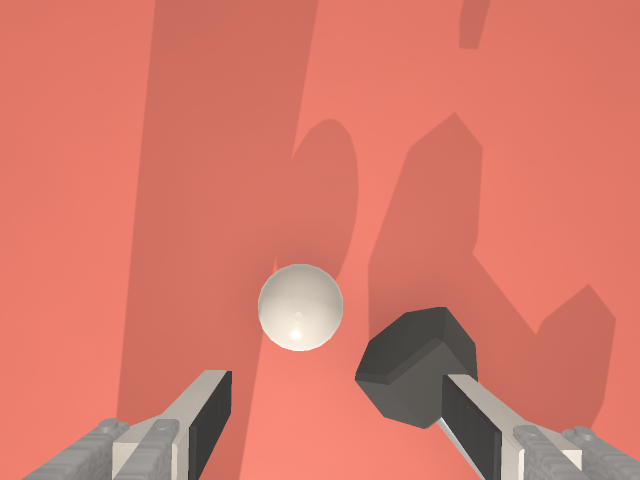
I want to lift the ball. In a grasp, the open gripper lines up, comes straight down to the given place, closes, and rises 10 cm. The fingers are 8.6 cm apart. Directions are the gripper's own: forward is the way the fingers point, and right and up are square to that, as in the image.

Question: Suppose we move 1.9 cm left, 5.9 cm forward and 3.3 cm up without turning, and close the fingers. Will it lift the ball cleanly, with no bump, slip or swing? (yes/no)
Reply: yes
